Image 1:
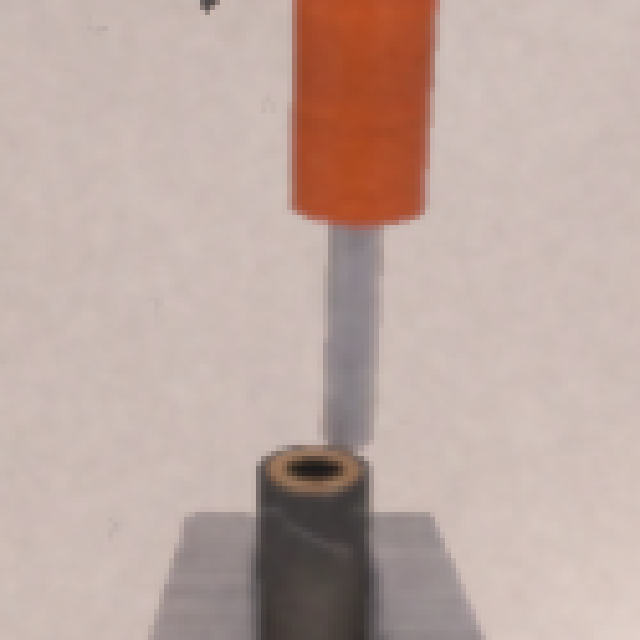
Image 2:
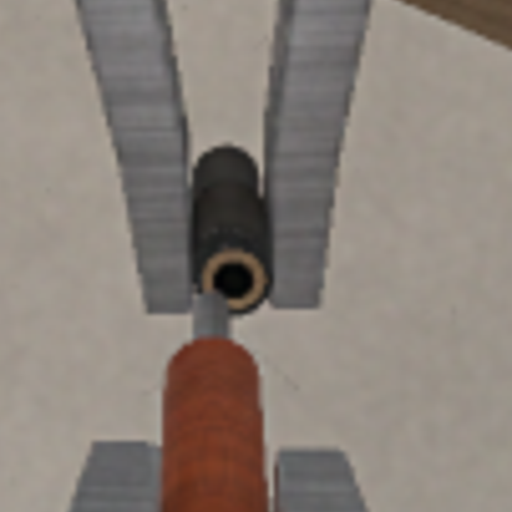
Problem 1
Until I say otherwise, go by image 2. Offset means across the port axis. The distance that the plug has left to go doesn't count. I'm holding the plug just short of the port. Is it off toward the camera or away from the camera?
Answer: It's off away from the camera.

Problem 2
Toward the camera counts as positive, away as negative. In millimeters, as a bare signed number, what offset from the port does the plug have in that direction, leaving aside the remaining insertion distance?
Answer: -2

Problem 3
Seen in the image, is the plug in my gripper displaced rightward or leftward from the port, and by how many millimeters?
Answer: Leftward, 3 mm

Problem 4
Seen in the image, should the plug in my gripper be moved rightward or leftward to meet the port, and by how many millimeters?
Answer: Rightward, 3 mm

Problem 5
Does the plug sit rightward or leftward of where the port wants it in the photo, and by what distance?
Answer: Leftward, 3 mm
